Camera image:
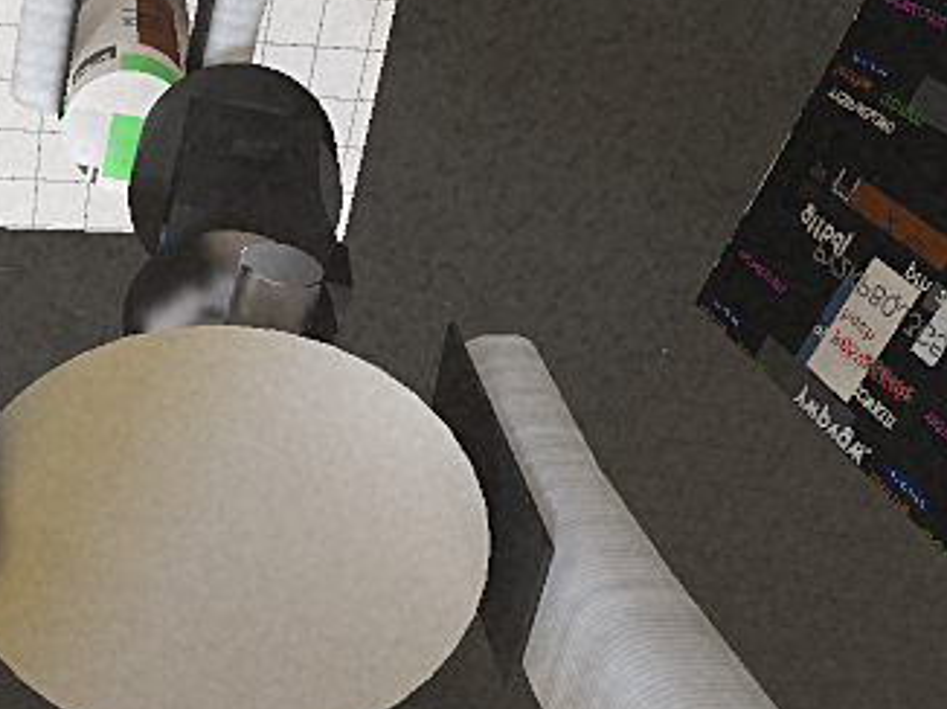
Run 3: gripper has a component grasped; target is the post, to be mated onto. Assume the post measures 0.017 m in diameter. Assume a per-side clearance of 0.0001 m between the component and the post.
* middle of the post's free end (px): [128, 133]
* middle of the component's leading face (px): [236, 156]
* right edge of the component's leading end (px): [336, 149]
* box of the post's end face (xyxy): [62, 71, 193, 193]
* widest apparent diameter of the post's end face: 131 px
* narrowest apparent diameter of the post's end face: 121 px
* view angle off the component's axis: 24°
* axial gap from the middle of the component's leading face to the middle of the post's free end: 2.6 mm
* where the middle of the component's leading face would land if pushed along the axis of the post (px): [235, 148]
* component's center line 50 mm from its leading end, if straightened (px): [283, 379]

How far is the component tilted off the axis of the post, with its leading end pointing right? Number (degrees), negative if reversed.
6

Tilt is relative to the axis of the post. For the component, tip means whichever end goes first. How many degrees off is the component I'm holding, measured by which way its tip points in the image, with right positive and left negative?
6°

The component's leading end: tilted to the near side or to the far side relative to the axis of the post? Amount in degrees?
far side, 1°

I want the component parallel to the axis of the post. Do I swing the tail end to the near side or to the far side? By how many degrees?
far side, 1°

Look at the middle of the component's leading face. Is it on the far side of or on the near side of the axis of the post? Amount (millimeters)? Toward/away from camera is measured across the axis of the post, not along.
far side, 3.9 mm
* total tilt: 6°
